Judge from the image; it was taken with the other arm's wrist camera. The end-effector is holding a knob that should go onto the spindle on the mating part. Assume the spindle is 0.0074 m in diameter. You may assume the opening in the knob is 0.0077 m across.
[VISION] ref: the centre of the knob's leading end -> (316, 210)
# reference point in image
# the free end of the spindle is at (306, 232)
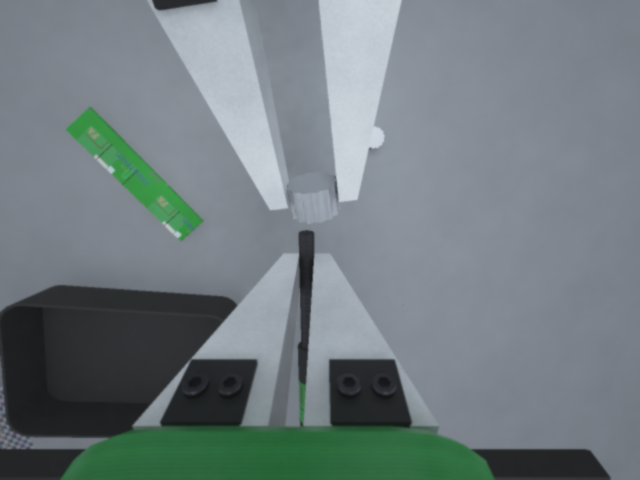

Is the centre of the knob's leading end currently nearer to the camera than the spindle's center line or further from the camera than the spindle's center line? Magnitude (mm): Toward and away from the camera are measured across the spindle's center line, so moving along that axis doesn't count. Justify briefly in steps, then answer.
Leading end at (316, 210), spindle at (306, 232)
Gap along the axis ≈ 10.1 mm
Pushed straight on, it lands at (316, 232)
Its miss has a component of 0.4 px nearer to the camera
Scale that way ≈ 0.58 px/mm
Offset = 0.4 / 0.58 = 0.7 mm
=> nearer, 0.7 mm
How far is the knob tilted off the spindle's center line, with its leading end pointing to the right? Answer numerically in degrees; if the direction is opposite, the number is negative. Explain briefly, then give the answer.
Leading end at (316, 210)
10 mm back along its center line: (312, 190)
If it were straight, that would be at (315, 188)
The difference has a component of 3.1 px to the left
At about 2.29 px/mm, that's 3.1 / 2.29 = 1.4 mm
Its tail end leans asin(1.4 / 10) = 8° that way, so its leading end points to the right
=> +8
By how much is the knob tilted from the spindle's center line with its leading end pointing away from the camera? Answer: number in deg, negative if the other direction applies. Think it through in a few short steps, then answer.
If it were straight, the knob would be seen about 79° from end-on
It's seen about 61° from end-on
Its tail end leans 79 - 61 = 18° nearer to the camera, so its leading end points further from the camera
=> +18
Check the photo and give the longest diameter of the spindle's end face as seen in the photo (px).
14 px
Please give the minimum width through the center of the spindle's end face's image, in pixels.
4 px
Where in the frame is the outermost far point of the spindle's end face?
(306, 230)
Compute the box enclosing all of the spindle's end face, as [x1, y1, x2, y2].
[299, 230, 313, 233]
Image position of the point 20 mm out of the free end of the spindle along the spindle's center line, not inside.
(305, 188)
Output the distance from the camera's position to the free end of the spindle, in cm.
13.5 cm
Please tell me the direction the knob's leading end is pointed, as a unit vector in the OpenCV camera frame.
[0.12, 0.82, 0.56]
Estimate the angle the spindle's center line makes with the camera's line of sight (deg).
75 degrees
